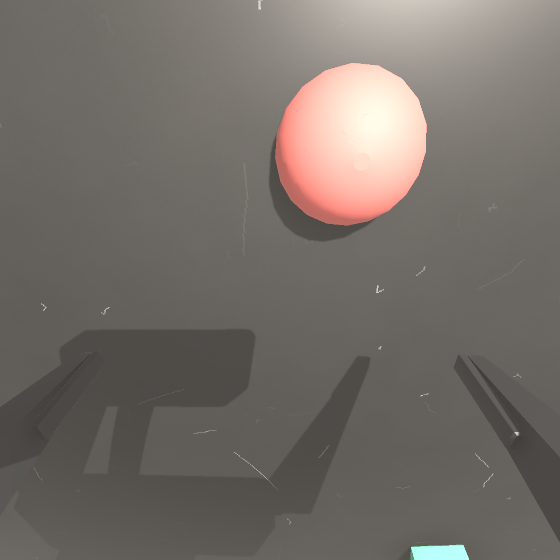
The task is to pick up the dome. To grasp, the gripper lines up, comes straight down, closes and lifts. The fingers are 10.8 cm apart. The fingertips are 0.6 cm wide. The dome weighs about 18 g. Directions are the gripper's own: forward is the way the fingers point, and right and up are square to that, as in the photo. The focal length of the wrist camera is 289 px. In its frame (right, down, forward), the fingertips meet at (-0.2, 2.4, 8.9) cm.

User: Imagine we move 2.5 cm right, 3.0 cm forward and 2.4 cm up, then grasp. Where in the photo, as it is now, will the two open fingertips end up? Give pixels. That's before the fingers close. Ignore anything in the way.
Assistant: (196, 249) and (505, 246)

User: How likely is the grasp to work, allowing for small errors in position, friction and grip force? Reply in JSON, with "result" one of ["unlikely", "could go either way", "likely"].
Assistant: {"result": "unlikely"}
